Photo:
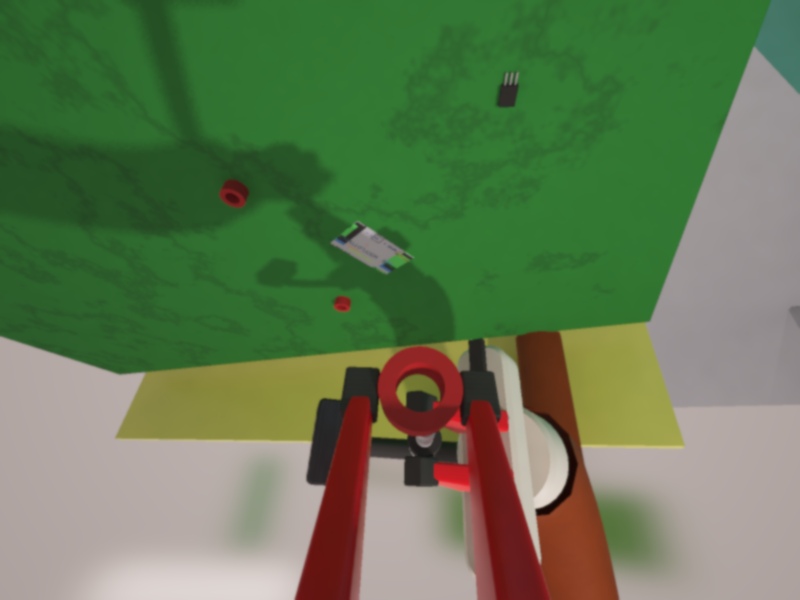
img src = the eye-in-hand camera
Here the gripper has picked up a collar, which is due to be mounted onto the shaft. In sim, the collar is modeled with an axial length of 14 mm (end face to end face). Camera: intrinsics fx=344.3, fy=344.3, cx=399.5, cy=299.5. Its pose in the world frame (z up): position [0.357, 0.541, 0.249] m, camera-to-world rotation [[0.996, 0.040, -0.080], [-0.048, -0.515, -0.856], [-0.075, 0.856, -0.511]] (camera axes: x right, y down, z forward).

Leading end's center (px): x=418, y=396
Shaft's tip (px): x=425, y=429
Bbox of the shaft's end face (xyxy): [417, 421, 433, 437]
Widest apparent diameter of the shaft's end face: 16 px
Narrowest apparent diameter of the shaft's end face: 15 px
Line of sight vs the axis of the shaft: 6.4°
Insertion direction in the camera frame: [0.05, 0.45, 0.89]
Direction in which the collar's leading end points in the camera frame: [0.00, 0.45, 0.89]
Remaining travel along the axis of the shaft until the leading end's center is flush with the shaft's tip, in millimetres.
Unclear from nearly end-on: roughly 2 to 15 mm. A look from the side would settle it.
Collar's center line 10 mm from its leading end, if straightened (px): x=417, y=389
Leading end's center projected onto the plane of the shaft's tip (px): x=418, y=402
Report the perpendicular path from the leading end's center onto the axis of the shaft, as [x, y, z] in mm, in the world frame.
[2.8, -0.6, 8.5]
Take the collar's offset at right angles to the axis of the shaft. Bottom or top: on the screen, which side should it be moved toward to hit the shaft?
bottom
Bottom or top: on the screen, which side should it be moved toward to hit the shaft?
bottom
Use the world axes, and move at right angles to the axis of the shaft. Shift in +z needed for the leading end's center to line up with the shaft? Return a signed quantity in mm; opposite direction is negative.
9
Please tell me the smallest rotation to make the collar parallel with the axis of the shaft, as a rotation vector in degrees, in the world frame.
[0, 0, 3]
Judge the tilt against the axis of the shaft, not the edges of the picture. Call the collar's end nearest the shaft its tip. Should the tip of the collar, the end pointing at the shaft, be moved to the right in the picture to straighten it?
Yes
